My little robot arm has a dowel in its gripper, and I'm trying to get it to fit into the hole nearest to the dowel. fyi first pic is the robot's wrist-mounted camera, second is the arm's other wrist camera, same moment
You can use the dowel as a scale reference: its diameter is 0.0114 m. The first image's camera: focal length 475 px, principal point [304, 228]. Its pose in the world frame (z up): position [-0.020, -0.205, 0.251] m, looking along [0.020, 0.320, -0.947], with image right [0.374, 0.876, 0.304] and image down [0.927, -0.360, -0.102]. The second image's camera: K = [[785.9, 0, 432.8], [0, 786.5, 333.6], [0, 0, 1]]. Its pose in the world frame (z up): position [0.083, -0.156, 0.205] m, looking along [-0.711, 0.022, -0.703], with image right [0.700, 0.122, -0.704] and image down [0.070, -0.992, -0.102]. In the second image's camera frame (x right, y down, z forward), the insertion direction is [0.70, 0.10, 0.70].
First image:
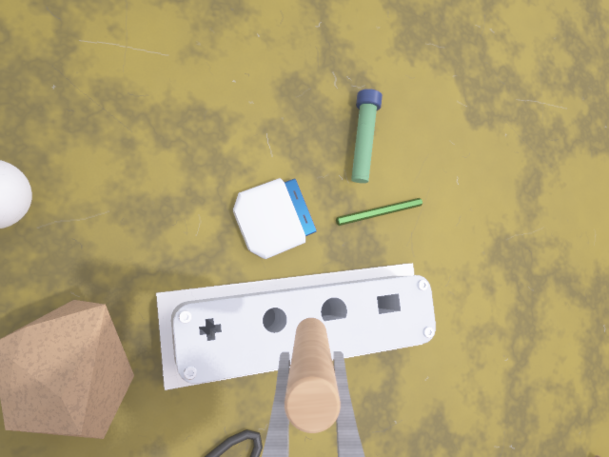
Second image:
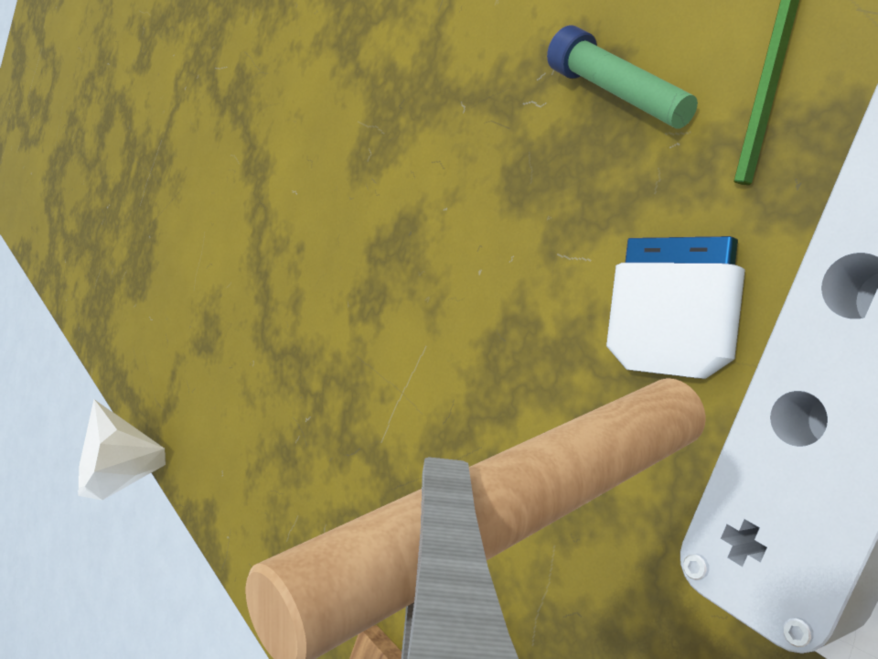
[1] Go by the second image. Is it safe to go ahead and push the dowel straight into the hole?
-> No. Swing the dowel's rear end 18 degrees toward the top of the picture and 4 degrees nearer to the camera, pivoting on its leading end. Then slide it straight in.
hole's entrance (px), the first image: [274, 320]
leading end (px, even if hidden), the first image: [311, 332]
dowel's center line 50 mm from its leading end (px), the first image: [311, 369]
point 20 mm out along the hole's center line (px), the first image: [286, 323]
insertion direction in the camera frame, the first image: [-0.30, 0.10, 0.95]
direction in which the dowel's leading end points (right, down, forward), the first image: [0.01, 0.03, 1.00]
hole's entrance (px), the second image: [798, 418]
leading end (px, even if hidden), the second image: [676, 410]
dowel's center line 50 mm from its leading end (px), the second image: [459, 521]
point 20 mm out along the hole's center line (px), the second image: [759, 415]
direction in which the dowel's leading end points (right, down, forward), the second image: [0.74, -0.22, 0.64]
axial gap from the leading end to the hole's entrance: 54.3 mm
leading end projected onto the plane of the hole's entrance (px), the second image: [799, 419]
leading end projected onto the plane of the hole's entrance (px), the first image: [274, 320]
